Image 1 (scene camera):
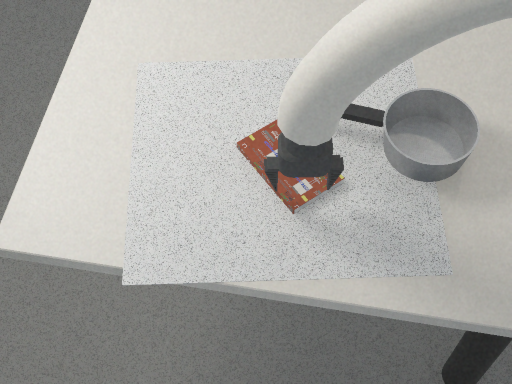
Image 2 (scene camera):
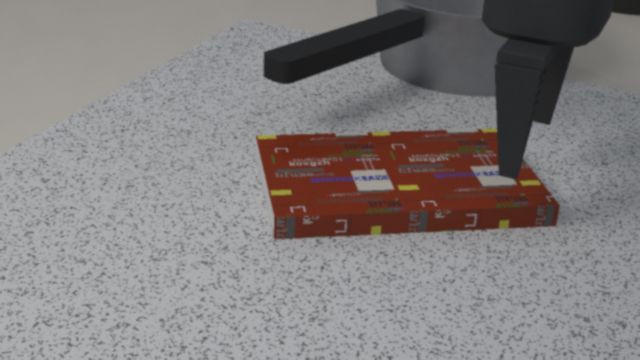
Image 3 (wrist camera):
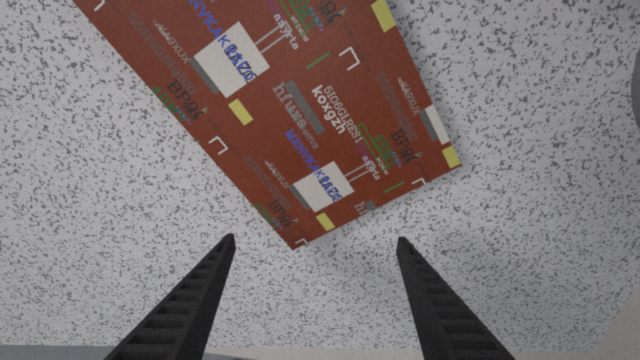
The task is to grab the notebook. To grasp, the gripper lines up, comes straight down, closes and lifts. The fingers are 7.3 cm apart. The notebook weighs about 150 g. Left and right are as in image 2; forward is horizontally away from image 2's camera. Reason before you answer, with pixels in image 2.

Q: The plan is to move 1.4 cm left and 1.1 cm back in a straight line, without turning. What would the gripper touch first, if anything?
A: Path of the gripper's tip: (526, 147) to (502, 155)
Height above the table: 3.5 cm to 3.5 cm
Nothing is in the way.
Answer: Nothing
